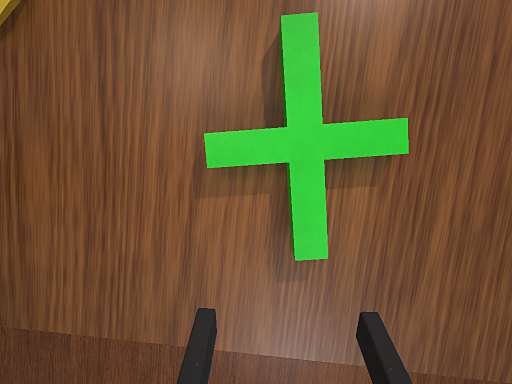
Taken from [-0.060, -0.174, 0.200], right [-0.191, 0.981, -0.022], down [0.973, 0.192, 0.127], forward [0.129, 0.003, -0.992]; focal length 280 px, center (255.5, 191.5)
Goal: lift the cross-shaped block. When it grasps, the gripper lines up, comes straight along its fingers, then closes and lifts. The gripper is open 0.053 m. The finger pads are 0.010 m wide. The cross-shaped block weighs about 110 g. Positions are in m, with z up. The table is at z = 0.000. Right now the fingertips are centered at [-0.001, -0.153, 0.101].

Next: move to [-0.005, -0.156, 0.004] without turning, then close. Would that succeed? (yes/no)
no

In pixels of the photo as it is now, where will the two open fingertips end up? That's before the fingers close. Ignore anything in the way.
[236, 236] and [310, 237]
